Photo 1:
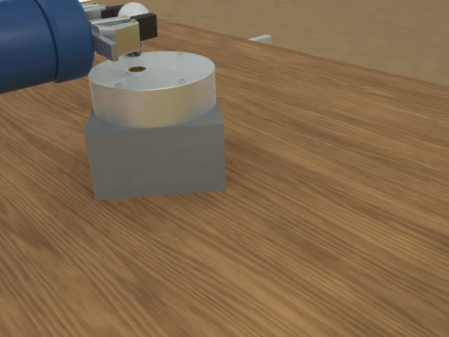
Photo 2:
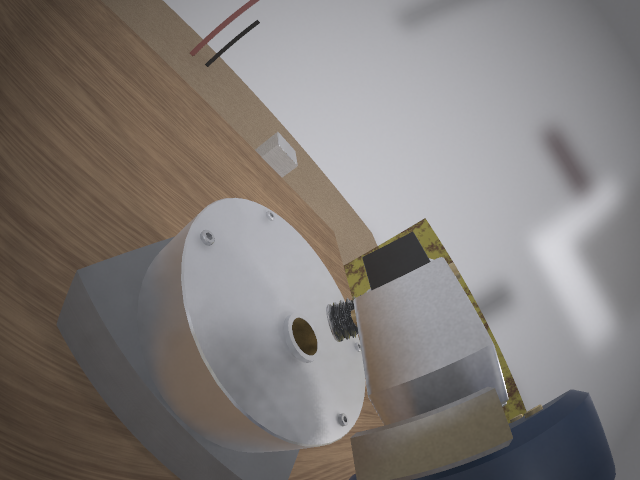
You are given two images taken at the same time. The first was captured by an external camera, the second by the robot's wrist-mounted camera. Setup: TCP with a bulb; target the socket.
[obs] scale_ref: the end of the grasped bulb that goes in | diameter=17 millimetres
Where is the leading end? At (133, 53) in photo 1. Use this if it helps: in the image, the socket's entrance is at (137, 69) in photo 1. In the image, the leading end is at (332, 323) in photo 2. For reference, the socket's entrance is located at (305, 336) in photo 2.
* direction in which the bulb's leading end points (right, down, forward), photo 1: [-0.13, 0.75, 0.65]

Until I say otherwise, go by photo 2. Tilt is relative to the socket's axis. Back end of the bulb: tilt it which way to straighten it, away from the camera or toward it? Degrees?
Toward the camera, 13°

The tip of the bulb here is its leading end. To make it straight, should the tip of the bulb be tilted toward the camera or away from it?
The tip should be tilted 13° away from the camera.
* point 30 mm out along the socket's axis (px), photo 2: (365, 308)
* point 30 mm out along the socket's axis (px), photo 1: (133, 39)
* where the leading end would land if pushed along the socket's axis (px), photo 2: (302, 336)

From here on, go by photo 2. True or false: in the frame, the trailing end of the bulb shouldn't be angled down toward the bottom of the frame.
True

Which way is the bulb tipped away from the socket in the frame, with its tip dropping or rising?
rising
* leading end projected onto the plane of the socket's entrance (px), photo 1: (135, 68)
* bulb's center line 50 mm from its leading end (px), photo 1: (134, 6)
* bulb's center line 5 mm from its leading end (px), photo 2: (344, 320)

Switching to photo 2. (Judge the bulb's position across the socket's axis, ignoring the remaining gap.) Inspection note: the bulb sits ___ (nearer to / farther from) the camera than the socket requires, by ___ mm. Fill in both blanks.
Nearer to, 2.3 mm
